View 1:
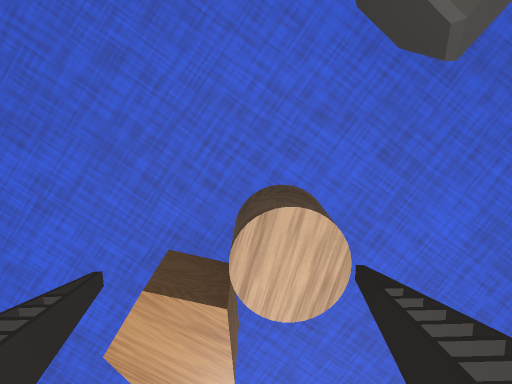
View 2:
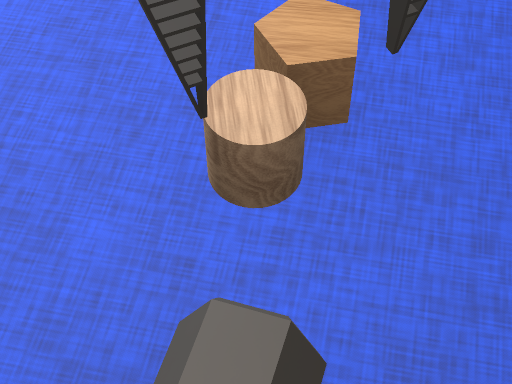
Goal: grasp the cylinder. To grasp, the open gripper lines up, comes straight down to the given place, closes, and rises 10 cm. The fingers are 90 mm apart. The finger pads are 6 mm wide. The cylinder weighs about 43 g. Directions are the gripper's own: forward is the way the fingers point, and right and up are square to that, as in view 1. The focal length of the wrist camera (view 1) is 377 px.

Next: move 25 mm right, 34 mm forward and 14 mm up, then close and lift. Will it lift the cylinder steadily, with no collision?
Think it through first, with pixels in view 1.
Open fingertips: (186, 215) and (391, 210)
Their height above the table: 15 mm
Way in: clear.
The fingers overlap it by 29 mm from their tips.
Width at the pads: 42 mm
Once gripped, the pads press on it about 20° from head-on.
Weight: about 43 g
Center of mass: (285, 246), 13 mm horizontally from the middle of where it's gripped
The pads can hold that.
Answer: Yes.

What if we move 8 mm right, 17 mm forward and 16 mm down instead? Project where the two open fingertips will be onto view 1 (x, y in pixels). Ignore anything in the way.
(143, 297) and (363, 292)

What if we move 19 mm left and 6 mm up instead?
(47, 263) and (301, 256)

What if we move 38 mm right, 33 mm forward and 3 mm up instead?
(218, 238) and (422, 233)
